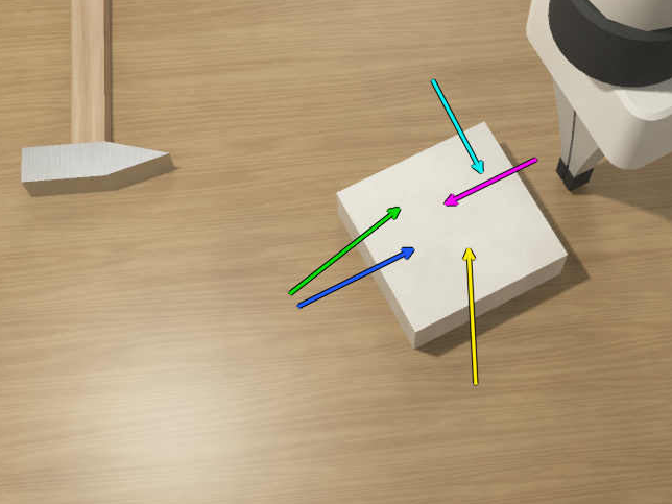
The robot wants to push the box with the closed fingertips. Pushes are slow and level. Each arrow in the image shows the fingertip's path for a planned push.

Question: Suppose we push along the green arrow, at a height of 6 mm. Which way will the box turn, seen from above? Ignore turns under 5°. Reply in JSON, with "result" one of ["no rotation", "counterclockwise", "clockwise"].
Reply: {"result": "clockwise"}

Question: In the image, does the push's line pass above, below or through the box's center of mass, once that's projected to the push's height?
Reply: Above it

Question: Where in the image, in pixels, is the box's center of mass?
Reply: [449, 234]

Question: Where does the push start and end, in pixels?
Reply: From [290, 293] to [398, 209]
